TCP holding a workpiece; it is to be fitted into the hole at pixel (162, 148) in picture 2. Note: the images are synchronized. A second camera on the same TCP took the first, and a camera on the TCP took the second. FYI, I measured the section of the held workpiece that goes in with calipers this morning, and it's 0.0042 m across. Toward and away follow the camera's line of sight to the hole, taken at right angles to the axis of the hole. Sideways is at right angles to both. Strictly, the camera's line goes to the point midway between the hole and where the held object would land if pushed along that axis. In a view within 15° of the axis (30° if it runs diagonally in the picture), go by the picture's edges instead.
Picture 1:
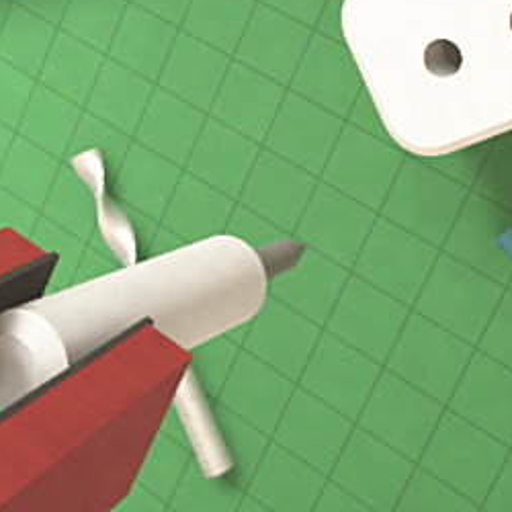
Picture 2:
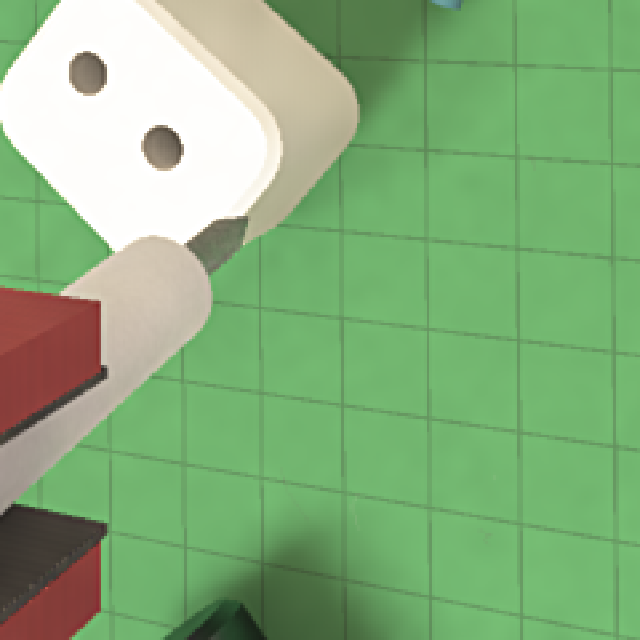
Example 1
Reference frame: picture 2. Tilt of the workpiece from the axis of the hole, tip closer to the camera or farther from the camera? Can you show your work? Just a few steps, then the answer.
If it were straight, the workpiece would be seen about 25° from end-on
It's seen about 28° from end-on
Its tail end leans 28 - 25 = 3° farther from the camera, so its tip points closer to the camera
So: closer
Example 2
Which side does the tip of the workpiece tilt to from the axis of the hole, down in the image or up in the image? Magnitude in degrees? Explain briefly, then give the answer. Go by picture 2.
Tip at (246,218)
30 mm back along its center line: (129,314)
If it were straight, that would be at (129,281)
The difference has a component of 31.2 px down in the image
At about 10.92 px/mm, that's 31.2 / 10.92 = 2.9 mm
Its tail end leans asin(2.9 / 30) = 6° that way, so its tip points up in the image
So: up, 6 degrees
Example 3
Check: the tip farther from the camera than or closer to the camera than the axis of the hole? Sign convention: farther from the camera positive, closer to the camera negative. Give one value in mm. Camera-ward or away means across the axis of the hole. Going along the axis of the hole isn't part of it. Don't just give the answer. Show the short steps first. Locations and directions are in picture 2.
Picture 2: tip at (246,218), hole at (162,148)
Picture 1: tip at (303,246), hole at (442,58)
Let g be the gap along the axis, d the offset away from picture 2's camera, and s the offset downward in picture 2
s ≈ 11.9 mm
In picture 2 it looks -6.0 mm out along the axis: 0.45 g + 0.89 d - 0.05 s = -6.0
In picture 1 it looks 28.9 mm out along the axis: 0.24 g - 0.41 d + 0.88 s = 28.9
Solving: g = 35.6 mm, d = -24.1 mm
So: -24.1
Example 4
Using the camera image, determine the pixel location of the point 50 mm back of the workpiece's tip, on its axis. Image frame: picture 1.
(107,330)
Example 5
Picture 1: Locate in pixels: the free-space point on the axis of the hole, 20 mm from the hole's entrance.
(411,71)
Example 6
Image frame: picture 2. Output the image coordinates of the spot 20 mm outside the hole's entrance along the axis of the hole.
(97,172)
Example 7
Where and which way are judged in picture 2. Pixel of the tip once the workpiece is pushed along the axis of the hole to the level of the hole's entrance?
(345,166)
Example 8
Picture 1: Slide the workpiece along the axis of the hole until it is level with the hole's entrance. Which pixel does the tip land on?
(373,196)
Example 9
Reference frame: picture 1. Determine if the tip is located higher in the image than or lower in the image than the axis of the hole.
lower
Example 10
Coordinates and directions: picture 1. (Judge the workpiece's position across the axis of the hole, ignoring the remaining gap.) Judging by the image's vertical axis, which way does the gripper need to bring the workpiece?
Up
